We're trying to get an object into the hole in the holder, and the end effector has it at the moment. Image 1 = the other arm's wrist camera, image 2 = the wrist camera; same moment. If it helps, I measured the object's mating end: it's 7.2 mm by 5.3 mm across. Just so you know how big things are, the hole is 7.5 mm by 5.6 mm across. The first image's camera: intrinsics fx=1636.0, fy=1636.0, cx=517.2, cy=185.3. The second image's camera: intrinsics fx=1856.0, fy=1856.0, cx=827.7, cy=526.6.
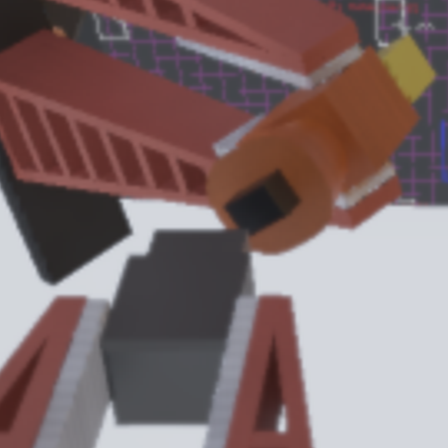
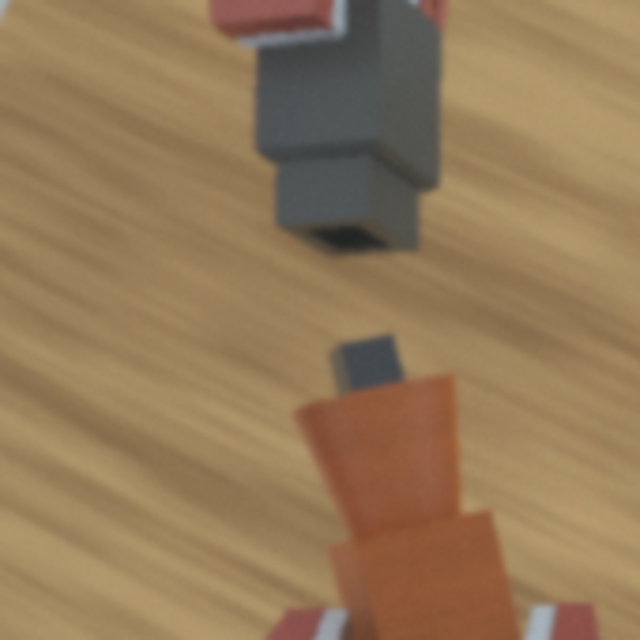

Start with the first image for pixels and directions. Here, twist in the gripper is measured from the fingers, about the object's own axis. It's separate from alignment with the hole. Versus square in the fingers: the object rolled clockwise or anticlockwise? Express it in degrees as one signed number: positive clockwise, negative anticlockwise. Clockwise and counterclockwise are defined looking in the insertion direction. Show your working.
Across its leading end, its midline runs from [242, 195] to [266, 229]
Square in the fingers, that would run from [250, 193] to [258, 231]
So it's rolled about 25° clockwise
=> 25
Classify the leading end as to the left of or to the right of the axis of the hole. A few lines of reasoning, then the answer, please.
Leading end at [254, 212], hole at [205, 260]
Gap along the axis ≈ 9.0 mm
Pushed straight in, it lands at [244, 253]
Its miss has a component of 36.3 px to the right
Scale that way ≈ 8.26 px/mm
Offset = 36.3 / 8.26 = 4.4 mm
=> right
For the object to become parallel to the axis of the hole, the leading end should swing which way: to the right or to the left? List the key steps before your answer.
Leading end at [254, 212]
50 mm back along its center line: [377, 82]
If it were straight, that would be at [298, 27]
The difference has a component of 89.7 px to the right
At about 6.56 px/mm, that's 89.7 / 6.56 = 13.7 mm
Its back end leans asin(13.7 / 50) = 16° that way, so its leading end points to the left
=> right
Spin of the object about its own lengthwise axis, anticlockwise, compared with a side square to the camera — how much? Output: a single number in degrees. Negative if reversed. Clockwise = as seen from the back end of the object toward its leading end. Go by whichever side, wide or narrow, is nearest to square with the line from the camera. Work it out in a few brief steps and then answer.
Across its leading end, its midline runs from [242, 195] to [266, 229]
Square to the camera, that would run from [239, 198] to [269, 226]
So it's rolled about 14° anticlockwise
=> 14
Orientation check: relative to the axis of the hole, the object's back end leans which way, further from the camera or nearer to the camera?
further
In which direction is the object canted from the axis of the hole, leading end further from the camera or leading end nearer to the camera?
nearer
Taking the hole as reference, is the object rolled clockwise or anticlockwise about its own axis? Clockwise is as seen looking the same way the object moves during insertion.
clockwise
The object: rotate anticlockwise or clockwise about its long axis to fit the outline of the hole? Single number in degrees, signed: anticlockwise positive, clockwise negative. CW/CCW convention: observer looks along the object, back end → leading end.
34
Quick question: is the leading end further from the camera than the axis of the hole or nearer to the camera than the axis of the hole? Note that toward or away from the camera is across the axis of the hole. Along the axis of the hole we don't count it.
nearer
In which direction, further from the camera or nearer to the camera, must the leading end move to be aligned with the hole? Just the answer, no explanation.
further
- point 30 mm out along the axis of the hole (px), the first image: [240, 132]
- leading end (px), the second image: [359, 342]
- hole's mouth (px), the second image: [348, 238]
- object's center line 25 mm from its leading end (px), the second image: [422, 590]
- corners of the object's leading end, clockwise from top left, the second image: [327, 352], [339, 343], [393, 332], [379, 342]
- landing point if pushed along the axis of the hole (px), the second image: [361, 253]
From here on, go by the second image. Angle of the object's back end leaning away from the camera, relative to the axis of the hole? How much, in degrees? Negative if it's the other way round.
8
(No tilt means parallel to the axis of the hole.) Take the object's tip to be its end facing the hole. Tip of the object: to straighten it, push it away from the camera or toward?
Away
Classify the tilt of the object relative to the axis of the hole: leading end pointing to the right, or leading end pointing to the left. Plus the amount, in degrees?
left, 15°
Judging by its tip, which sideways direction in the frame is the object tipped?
Left
